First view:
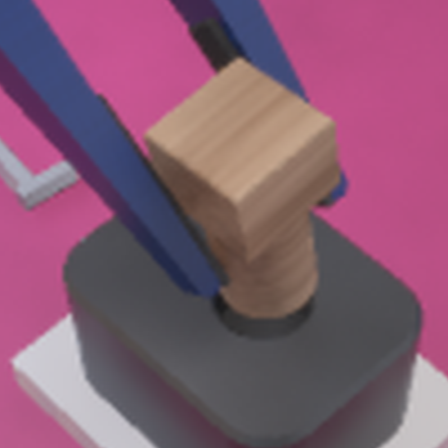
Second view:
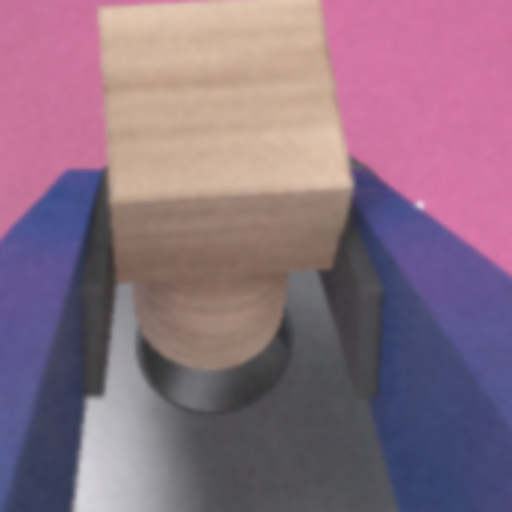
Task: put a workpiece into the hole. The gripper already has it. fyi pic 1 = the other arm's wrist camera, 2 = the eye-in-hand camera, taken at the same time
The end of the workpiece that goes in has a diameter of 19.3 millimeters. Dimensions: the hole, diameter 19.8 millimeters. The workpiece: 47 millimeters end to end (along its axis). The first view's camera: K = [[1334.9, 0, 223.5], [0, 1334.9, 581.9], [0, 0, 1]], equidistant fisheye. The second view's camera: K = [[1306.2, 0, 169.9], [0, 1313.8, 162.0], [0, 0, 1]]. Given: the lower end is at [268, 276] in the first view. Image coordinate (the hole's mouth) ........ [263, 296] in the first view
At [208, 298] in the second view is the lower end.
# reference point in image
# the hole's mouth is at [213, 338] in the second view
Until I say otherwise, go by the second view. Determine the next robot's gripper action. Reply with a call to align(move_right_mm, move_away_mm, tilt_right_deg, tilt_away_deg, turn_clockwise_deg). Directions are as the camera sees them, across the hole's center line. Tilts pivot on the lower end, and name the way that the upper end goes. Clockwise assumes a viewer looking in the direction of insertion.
align(-0.5, -1.6, -7, 2, 0)
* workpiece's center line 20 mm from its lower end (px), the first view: [256, 219]
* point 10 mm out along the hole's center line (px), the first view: [263, 267]
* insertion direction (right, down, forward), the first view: [0.03, 0.40, 0.92]
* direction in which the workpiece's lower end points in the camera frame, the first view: [0.13, 0.33, 0.93]
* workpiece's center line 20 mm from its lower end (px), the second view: [212, 224]
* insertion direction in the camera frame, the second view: [0.13, 0.52, 0.84]
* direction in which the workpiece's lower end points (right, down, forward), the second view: [0.00, 0.51, 0.86]
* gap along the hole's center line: 8.6 mm
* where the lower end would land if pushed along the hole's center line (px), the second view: [214, 326]
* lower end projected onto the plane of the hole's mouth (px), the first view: [267, 302]
